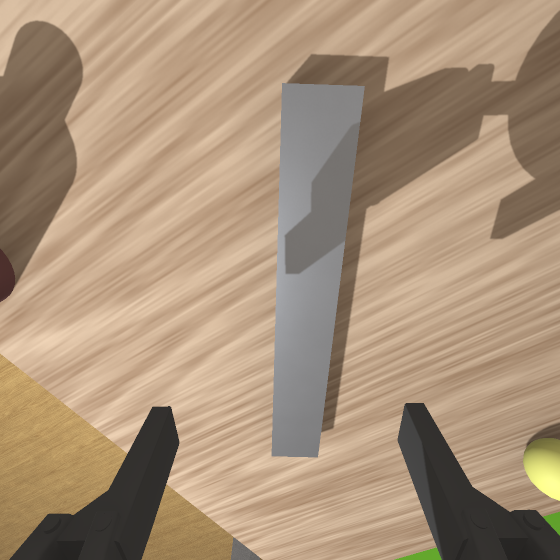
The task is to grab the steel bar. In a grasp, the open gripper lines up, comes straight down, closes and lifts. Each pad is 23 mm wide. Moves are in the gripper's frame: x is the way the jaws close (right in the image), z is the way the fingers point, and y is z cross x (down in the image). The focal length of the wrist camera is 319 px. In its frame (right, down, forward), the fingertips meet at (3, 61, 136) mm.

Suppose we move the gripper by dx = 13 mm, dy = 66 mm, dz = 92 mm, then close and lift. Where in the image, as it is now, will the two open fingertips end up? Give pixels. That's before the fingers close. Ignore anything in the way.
(241, 383) and (365, 382)

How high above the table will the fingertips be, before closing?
11 mm

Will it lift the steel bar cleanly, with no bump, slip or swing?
No
